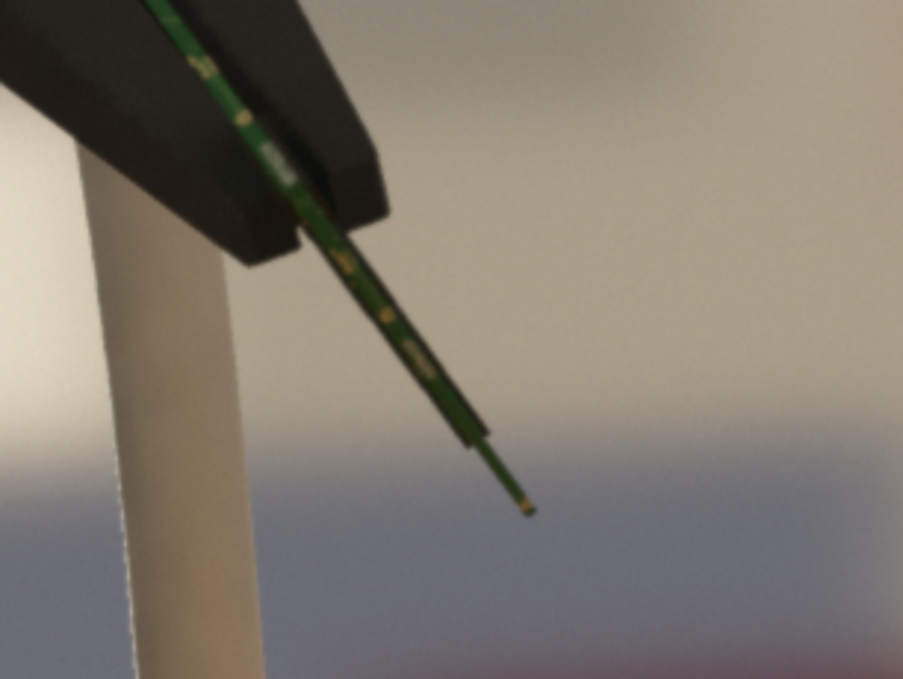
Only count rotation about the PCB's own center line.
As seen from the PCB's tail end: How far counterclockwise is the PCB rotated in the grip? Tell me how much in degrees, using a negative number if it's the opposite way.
-19
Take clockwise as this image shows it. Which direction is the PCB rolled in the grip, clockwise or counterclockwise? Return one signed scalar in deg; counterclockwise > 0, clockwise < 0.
19
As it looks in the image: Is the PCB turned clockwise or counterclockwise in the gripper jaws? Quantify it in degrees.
Counterclockwise, 19°
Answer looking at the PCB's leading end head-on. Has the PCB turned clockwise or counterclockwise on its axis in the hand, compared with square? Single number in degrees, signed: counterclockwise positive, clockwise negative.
19
